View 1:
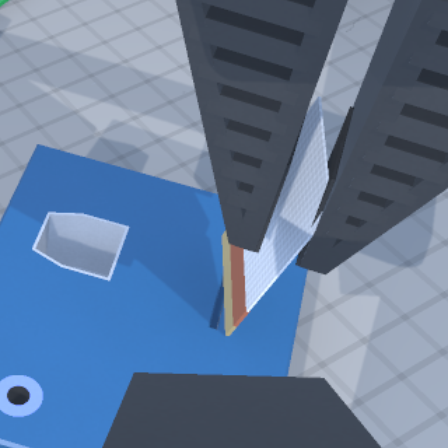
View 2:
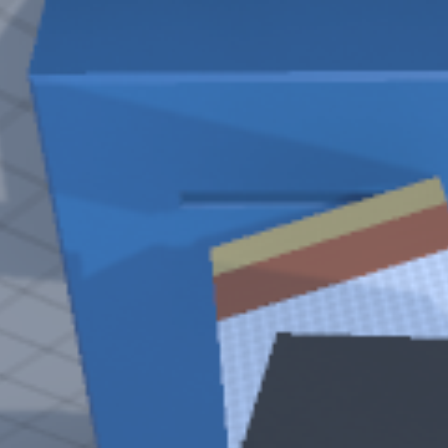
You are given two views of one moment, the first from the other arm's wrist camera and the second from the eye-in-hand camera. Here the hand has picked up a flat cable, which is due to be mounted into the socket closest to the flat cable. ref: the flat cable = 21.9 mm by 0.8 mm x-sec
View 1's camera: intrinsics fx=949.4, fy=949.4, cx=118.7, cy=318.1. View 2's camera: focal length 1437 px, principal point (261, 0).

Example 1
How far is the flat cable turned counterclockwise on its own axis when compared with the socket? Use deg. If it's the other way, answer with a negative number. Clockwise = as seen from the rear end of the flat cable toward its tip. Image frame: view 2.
16

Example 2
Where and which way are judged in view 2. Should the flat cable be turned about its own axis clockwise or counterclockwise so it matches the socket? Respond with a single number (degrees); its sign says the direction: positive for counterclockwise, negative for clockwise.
-16

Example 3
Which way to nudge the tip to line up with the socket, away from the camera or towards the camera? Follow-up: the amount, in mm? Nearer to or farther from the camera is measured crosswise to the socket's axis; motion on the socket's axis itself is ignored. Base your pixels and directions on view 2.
away, 0.1 mm

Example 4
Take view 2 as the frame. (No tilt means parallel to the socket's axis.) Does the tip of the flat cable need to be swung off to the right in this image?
Yes.

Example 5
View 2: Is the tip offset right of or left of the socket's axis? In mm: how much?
right, 2.0 mm

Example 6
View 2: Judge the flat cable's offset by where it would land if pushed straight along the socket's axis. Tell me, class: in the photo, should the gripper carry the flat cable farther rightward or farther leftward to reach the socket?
It should carry it farther leftward.

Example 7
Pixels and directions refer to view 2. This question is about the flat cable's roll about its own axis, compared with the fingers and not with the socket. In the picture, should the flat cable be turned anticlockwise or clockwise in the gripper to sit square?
clockwise

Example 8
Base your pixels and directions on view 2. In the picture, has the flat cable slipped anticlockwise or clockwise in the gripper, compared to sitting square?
anticlockwise

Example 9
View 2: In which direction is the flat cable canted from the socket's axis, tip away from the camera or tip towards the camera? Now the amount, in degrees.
away, 11 degrees

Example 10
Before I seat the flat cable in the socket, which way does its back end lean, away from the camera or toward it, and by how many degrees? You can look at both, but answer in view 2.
Toward the camera, by 11 degrees.
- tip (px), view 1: (225, 284)
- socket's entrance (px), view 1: (225, 283)
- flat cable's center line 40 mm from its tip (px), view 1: (317, 162)
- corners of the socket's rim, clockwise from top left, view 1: (232, 241), (239, 243), (217, 328), (209, 326)
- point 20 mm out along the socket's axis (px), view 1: (248, 212)
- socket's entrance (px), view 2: (303, 200)
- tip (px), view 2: (325, 215)
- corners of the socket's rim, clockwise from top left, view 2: (181, 195), (425, 194), (425, 205), (182, 206)
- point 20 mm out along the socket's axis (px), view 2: (301, 378)
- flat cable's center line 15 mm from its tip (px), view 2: (347, 324)
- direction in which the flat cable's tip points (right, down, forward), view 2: [-0.08, -0.46, 0.88]
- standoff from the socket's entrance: 2.0 mm
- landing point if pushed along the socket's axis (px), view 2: (325, 199)
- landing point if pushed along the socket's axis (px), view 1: (223, 290)
